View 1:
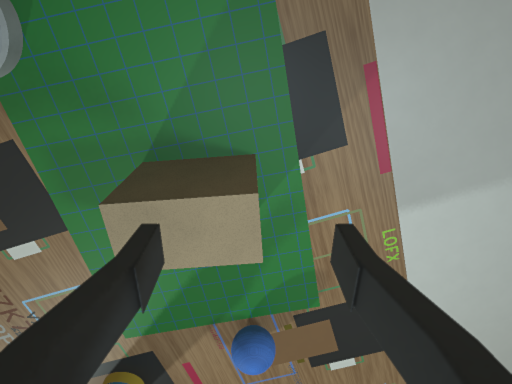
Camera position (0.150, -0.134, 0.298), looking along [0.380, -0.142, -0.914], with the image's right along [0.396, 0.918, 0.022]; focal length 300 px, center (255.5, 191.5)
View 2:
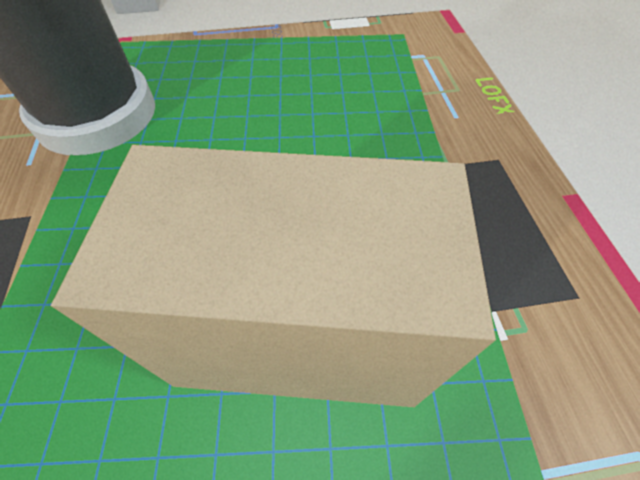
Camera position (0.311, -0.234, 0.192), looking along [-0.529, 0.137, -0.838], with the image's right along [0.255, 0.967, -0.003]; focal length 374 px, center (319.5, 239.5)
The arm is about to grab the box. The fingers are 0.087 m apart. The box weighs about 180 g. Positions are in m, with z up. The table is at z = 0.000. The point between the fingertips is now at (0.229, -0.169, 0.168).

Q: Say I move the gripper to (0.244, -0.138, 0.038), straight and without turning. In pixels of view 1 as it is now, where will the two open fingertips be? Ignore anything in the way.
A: (238, 164) and (333, 165)

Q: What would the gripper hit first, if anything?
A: The box

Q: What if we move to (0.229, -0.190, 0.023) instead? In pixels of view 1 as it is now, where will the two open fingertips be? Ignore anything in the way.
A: (183, 166) and (273, 166)

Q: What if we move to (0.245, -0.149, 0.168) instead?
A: (212, 254) and (377, 254)
